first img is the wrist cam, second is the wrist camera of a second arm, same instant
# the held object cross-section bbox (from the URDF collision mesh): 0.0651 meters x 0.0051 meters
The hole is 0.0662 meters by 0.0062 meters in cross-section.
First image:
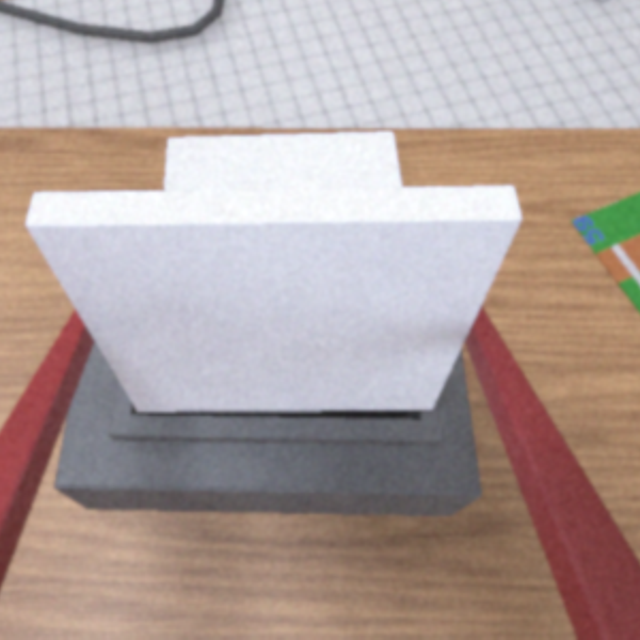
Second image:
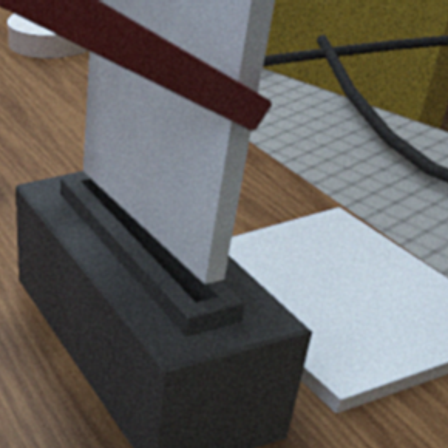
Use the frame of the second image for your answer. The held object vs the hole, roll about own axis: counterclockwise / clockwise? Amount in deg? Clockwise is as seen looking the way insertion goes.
counterclockwise, 1 deg
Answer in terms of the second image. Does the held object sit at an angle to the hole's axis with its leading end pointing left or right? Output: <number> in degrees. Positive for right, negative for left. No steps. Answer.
-2
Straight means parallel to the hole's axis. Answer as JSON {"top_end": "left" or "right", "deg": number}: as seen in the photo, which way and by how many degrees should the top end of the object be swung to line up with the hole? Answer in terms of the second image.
{"top_end": "left", "deg": 2}
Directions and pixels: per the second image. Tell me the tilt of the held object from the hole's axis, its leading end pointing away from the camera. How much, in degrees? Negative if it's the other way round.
-3
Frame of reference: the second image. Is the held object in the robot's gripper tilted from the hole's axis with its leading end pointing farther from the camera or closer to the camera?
closer
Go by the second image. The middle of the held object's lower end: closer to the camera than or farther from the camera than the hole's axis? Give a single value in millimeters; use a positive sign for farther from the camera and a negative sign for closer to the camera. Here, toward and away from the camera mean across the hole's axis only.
-2
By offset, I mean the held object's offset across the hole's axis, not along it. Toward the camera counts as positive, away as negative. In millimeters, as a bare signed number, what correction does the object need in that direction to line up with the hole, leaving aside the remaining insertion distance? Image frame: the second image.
-2
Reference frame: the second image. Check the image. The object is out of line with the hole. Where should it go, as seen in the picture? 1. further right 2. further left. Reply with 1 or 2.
2
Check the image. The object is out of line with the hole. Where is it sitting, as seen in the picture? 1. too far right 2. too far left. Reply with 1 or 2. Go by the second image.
1
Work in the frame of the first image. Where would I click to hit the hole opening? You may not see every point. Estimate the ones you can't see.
(275, 403)
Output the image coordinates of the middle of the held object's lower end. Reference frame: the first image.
(284, 398)
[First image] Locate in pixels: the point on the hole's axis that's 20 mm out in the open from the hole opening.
(275, 377)
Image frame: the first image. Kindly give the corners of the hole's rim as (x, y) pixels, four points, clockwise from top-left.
(133, 387), (418, 391), (421, 419), (129, 415)
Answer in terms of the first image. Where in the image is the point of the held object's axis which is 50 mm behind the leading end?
(278, 302)
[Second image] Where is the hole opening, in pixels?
(142, 232)
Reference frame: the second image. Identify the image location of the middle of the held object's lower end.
(145, 219)
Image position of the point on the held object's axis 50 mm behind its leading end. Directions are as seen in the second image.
(168, 14)
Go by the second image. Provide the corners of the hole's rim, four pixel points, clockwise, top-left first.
(79, 180), (99, 176), (219, 296), (195, 302)
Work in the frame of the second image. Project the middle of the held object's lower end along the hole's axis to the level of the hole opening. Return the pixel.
(144, 236)
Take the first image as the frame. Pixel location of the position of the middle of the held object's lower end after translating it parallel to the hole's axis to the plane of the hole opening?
(284, 404)
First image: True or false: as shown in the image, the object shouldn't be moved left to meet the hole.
False
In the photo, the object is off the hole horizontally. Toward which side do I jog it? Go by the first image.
The left side
